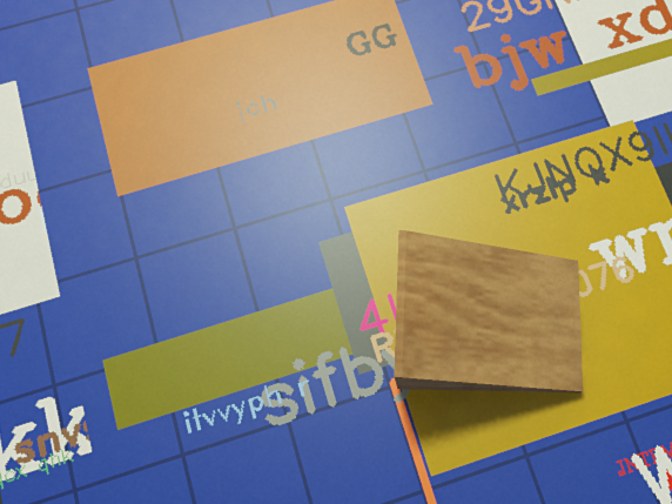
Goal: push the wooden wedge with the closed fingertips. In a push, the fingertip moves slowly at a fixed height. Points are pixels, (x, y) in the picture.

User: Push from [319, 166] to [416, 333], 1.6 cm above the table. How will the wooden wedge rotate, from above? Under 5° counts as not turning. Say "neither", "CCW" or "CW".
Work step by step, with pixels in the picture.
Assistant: In the picture, it goes mostly down.
The center of mass is at [467, 317]. Projected to the push's height, it's at [469, 311].
The push's line passes left of the center of mass.
Pushing down, left of the center of mass, turns it counterclockwise.
Answer: CCW
